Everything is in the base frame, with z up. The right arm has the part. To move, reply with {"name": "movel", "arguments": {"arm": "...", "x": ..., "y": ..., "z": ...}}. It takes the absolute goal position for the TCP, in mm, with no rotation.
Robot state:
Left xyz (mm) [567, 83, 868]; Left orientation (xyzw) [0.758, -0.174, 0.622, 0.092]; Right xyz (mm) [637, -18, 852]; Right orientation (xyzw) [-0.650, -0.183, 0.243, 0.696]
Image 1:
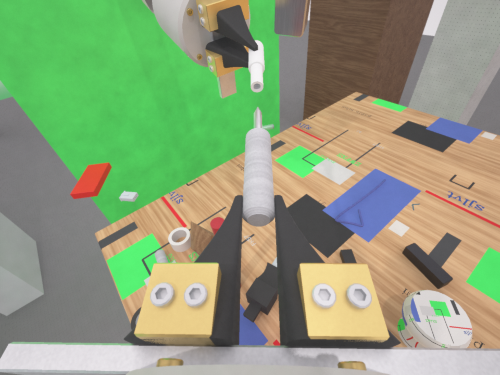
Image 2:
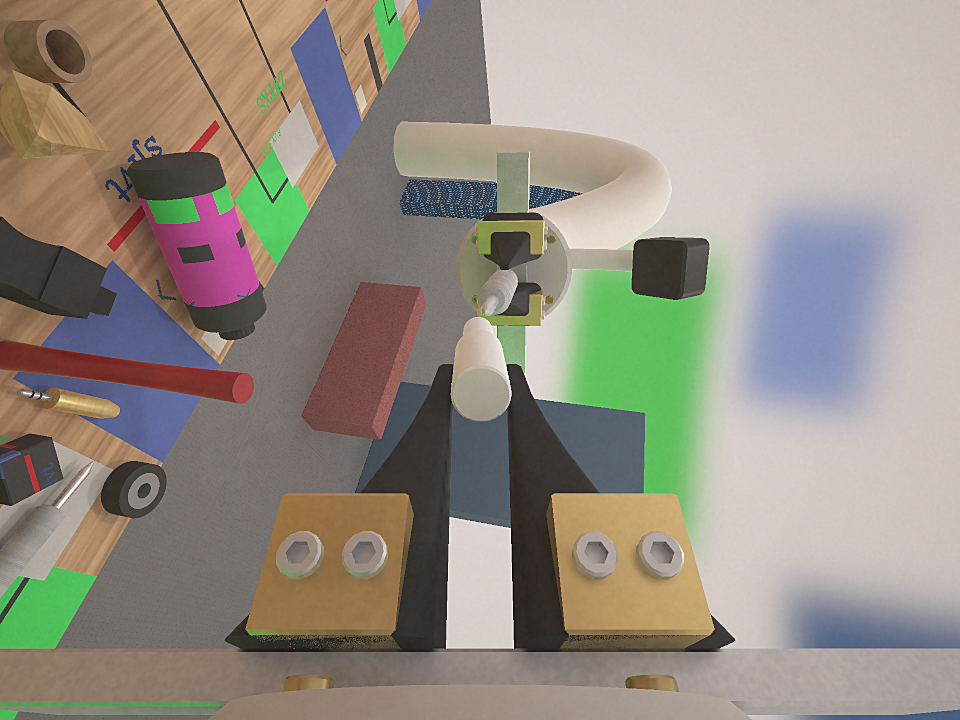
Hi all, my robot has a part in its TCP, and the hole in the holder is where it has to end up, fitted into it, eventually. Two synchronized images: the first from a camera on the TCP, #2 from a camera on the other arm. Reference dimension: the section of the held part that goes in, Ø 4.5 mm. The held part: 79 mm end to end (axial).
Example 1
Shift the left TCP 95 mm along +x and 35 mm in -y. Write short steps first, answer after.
Now at [567, 83, 868]
Move by [95, -35, 0]
x: 567 + 95 = 662
y: 83 - 35 = 48
z: 868 + 0 = 868
Answer: {"name": "movel", "arguments": {"arm": "left", "x": 662, "y": 48, "z": 868}}
